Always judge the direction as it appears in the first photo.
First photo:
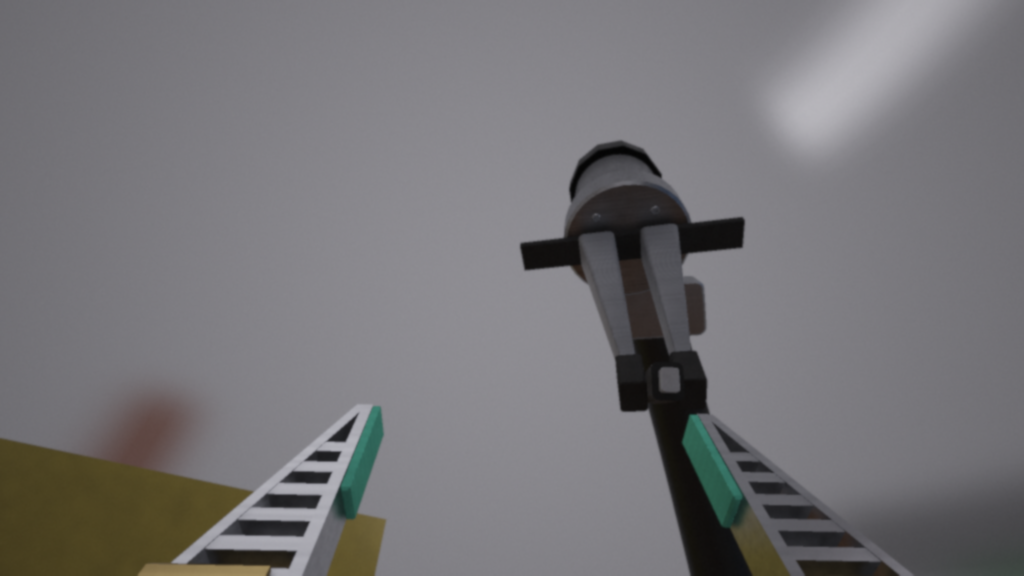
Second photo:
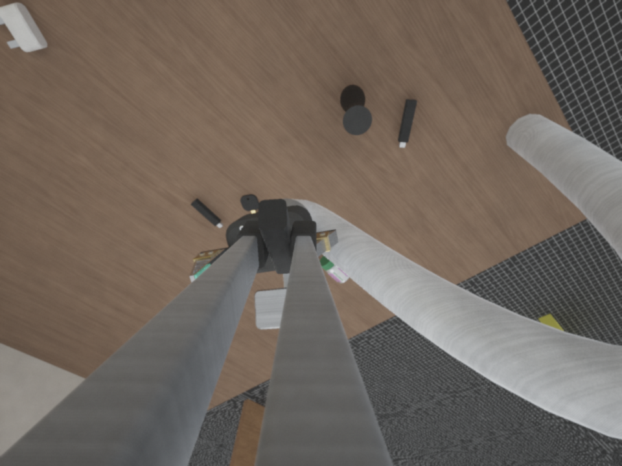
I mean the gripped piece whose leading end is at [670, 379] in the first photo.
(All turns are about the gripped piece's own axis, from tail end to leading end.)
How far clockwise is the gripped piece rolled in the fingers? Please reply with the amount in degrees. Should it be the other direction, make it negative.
4
